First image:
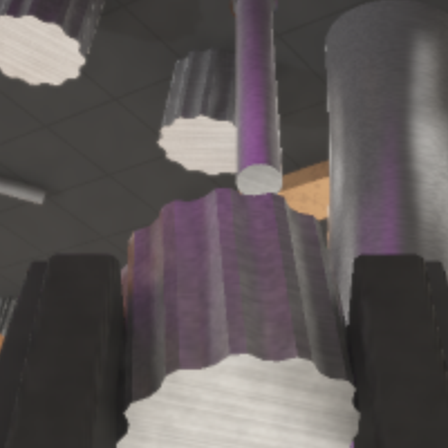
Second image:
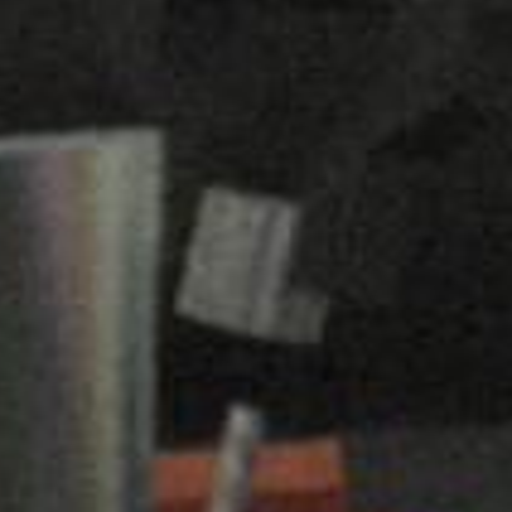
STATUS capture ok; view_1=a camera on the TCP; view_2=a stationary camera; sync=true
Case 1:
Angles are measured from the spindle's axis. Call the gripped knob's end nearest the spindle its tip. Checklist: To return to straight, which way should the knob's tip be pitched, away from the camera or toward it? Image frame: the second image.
The tip should be pitched 6° toward the camera.

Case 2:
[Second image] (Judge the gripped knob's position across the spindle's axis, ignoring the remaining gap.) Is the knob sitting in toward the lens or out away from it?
out

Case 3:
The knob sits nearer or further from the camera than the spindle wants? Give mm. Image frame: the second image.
Further, 2.7 mm.

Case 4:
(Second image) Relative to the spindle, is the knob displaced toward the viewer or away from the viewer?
Away from the viewer

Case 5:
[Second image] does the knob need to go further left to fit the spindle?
no
